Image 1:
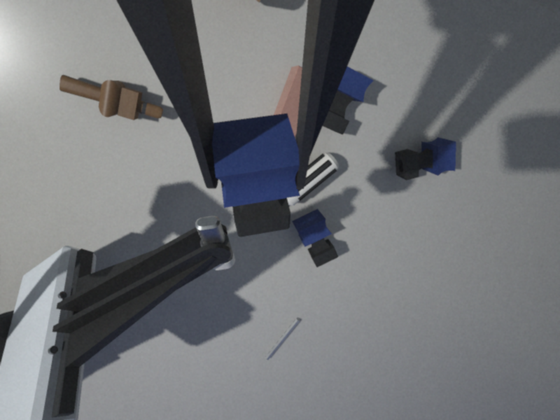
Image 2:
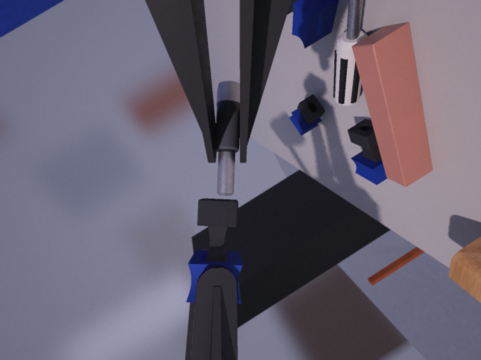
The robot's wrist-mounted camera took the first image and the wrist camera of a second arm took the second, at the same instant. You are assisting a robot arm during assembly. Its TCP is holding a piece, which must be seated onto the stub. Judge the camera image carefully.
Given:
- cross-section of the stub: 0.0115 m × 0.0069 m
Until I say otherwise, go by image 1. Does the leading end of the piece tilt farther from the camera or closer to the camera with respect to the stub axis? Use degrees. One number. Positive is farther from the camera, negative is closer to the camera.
0.0

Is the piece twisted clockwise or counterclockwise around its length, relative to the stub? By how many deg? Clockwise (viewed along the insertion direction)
Counterclockwise, 1.5°

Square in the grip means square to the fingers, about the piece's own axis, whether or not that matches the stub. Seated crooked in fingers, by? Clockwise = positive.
-10.3°

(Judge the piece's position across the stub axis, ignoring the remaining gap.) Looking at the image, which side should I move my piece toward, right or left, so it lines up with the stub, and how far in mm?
Left, 24 mm
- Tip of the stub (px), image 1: x=207, y=221
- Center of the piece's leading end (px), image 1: x=261, y=215
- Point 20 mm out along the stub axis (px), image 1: x=197, y=196
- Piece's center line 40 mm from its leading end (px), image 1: x=255, y=154
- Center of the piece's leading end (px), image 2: x=219, y=199
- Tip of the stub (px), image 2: x=224, y=195
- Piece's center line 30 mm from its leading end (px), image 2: x=216, y=259
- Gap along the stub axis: 3 mm
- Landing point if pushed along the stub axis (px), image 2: x=219, y=194
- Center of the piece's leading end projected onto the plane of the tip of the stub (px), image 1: x=261, y=218
